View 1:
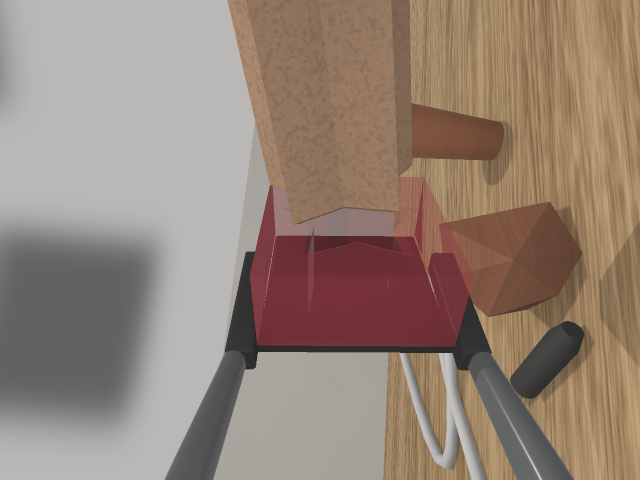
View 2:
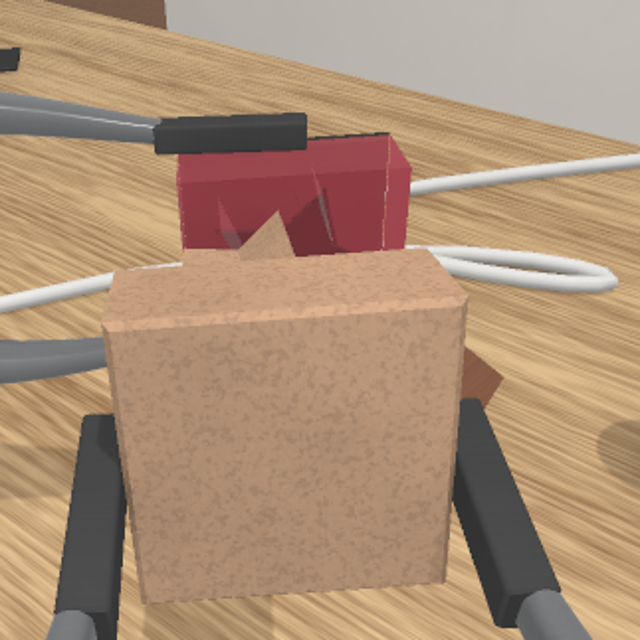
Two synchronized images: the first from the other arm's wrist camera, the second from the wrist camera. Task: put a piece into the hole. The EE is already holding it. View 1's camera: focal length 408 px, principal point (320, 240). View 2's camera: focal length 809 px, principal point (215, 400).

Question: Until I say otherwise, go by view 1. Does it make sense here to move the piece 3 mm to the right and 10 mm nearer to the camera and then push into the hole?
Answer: No. That move goes the wrong way. Tilt the piece's tail end 9 degrees to the right, pivoting on its tip. Shift the piece 3 mm to the right and 10 mm further from the camera. Then push it straight in.
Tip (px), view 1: (341, 189)
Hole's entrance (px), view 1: (353, 216)
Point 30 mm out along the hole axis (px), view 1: (361, 102)
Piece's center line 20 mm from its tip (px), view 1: (331, 101)
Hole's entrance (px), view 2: (294, 276)
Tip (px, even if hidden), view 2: (254, 289)
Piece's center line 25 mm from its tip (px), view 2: (263, 334)
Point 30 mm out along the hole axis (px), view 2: (310, 344)
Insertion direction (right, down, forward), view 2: [-0.03, -0.59, 0.81]
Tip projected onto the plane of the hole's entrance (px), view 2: (250, 262)
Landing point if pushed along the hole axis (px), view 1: (339, 236)

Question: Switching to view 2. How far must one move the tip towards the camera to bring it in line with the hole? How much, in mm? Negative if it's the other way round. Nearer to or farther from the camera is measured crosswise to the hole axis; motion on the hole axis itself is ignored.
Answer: -6
